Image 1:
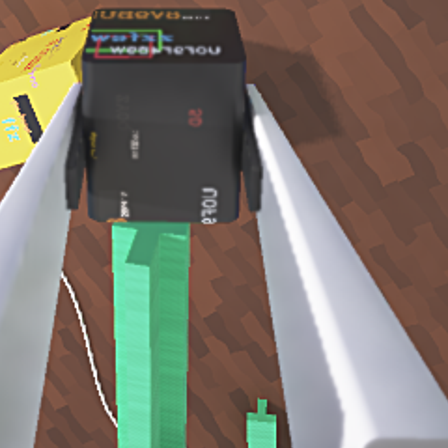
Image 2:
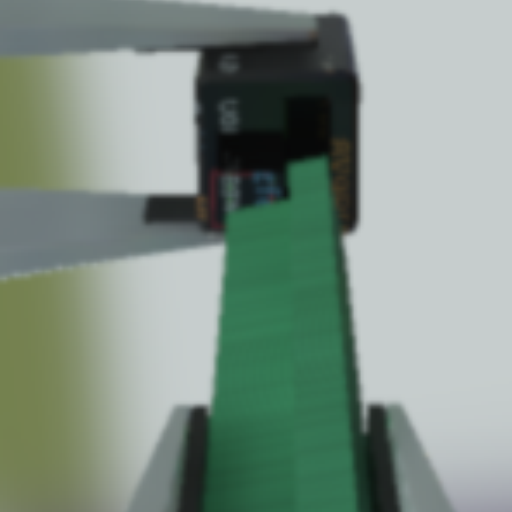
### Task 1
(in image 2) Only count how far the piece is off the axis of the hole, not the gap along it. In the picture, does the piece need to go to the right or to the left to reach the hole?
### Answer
It needs to go to the left.

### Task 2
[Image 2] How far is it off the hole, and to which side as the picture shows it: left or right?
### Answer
1.6 mm to the right

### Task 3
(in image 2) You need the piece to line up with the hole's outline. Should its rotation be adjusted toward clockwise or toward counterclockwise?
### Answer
It should be adjusted toward clockwise.

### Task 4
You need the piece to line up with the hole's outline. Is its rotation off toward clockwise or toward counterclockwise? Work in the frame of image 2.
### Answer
It's off toward counterclockwise.

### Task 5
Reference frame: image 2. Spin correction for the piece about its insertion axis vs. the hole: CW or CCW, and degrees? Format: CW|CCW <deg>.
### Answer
CW 11

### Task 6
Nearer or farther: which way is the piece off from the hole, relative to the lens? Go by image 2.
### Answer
Farther

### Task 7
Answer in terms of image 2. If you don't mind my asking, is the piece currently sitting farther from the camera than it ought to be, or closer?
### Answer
farther

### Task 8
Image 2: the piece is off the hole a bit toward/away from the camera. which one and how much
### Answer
away, 5.6 mm
